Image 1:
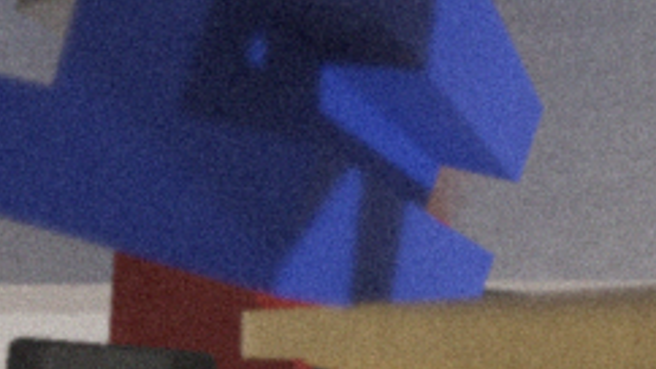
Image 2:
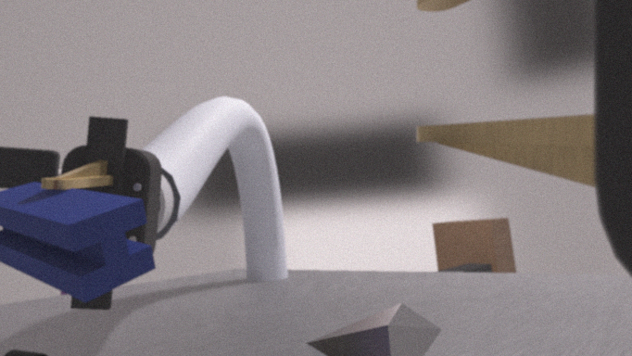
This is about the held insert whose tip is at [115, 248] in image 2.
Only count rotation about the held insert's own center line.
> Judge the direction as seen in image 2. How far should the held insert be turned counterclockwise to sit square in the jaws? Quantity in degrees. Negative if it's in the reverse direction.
-17.4
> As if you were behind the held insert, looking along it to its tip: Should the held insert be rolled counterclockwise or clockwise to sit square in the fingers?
Counterclockwise
